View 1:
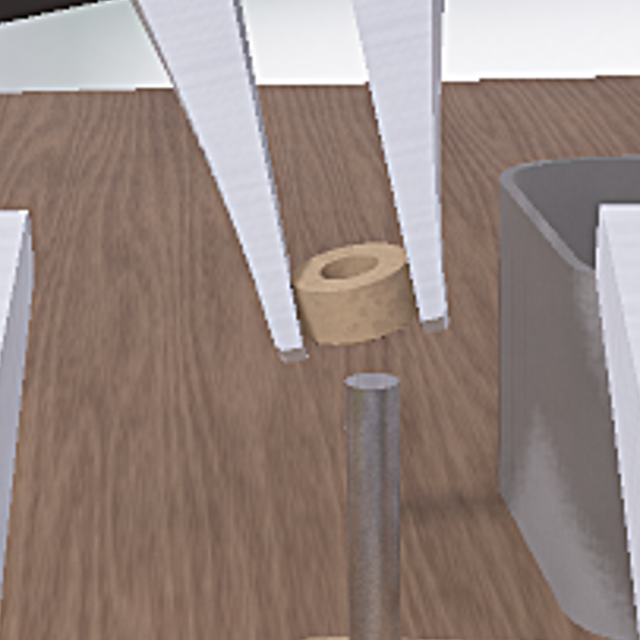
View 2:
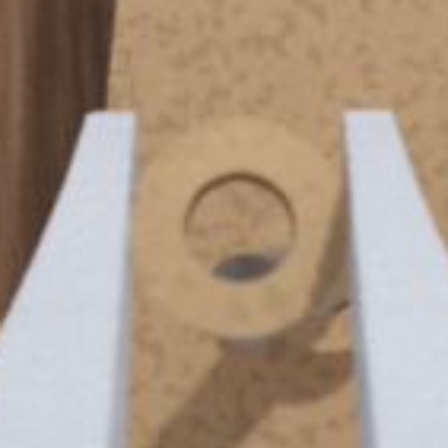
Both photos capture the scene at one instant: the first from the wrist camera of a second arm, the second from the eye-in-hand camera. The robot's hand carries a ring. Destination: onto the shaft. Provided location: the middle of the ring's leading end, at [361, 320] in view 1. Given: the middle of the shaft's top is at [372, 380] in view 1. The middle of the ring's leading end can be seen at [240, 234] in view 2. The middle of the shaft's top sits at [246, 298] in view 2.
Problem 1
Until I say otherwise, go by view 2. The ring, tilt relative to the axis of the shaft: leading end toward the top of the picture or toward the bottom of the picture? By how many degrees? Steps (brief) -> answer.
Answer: Leading end at [240, 234]
10 mm back along its center line: [240, 224]
If it were straight, that would be at [211, 239]
The difference has a component of 14.9 px toward the top of the picture
At about 14.45 px/mm, that's 14.9 / 14.45 = 1.0 mm
Its tail end leans asin(1.0 / 10) = 6° that way, so its leading end points toward the bottom of the picture
Answer: down, 6 degrees

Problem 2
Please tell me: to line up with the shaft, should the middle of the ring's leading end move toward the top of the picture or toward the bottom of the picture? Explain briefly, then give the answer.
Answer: Leading end at [240, 234], shaft at [246, 298]
Gap along the axis ≈ 10.0 mm
Pushed straight on, it lands at [265, 229]
Its miss has a component of 69.3 px toward the top of the picture
Scale that way ≈ 12.7 px/mm
Offset = 69.3 / 12.7 = 5.5 mm
Answer: down
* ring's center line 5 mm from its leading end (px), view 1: [353, 286]
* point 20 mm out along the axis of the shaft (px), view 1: [370, 236]
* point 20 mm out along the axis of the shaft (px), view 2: [190, 318]
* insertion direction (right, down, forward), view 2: [0.23, 0.03, 0.97]
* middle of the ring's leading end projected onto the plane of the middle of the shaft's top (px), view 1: [361, 393]

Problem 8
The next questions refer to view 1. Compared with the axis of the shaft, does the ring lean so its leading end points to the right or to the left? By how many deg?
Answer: right, 11 degrees
